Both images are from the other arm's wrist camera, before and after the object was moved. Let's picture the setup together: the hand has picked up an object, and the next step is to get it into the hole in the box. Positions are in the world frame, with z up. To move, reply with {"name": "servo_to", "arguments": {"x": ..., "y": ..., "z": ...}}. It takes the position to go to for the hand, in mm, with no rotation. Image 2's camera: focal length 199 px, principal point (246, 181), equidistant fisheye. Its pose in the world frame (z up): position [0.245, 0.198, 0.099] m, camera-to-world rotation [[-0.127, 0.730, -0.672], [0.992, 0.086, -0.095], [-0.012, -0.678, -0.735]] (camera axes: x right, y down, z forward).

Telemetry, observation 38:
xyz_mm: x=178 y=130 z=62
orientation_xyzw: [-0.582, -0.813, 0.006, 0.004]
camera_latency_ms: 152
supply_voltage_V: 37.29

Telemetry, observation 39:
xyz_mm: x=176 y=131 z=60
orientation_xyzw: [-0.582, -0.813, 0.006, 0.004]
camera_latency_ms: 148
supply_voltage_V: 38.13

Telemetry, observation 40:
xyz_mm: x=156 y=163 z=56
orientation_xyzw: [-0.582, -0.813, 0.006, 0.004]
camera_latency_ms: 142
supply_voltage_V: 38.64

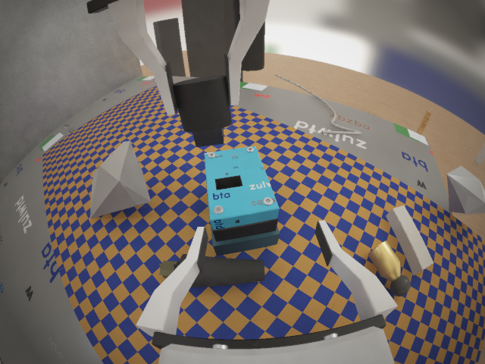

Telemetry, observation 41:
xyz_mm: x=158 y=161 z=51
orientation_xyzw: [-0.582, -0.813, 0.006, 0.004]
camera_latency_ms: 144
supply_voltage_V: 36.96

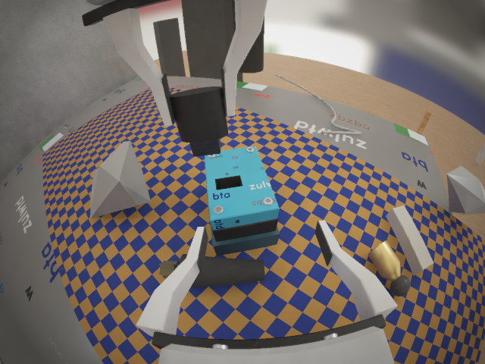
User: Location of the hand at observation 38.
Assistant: x=178 y=130 z=62

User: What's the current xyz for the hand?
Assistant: x=158 y=161 z=51

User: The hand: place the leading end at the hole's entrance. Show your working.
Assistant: Now at x=158 y=161 z=51
Move by x=2 y=11 z=-23
x: 158 + 2 = 160
y: 161 + 11 = 172
z: 51 - 23 = 28
=> {"name": "servo_to", "arguments": {"x": 160, "y": 172, "z": 28}}
